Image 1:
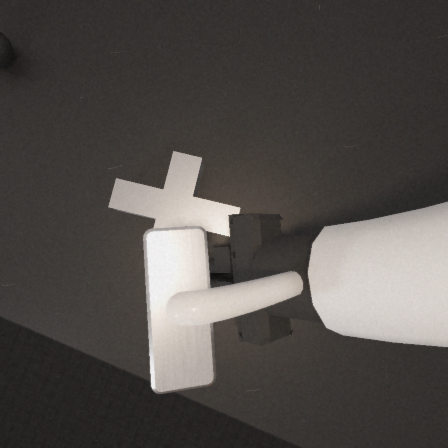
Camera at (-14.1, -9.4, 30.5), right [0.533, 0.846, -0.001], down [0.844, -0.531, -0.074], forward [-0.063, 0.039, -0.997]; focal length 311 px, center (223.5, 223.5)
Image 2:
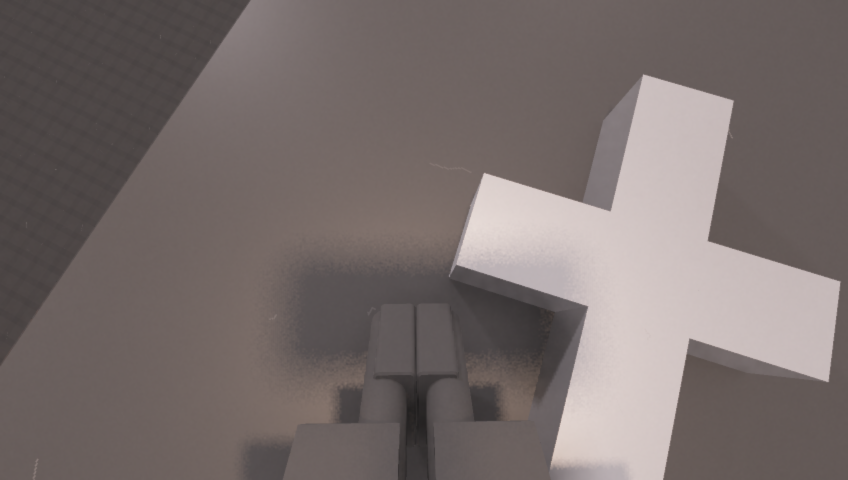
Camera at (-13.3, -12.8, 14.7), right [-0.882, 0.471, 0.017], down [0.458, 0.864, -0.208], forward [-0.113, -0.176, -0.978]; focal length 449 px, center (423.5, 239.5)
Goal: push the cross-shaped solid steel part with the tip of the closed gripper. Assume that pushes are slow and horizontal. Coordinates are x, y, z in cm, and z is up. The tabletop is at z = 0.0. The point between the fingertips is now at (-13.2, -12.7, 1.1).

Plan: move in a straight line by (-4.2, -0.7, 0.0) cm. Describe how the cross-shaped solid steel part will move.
It slides, and turns clockwise by about 15° (seen from above).

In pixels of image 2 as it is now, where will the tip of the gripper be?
(525, 253)

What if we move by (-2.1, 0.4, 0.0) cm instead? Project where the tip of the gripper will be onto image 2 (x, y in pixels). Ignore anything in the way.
(484, 315)
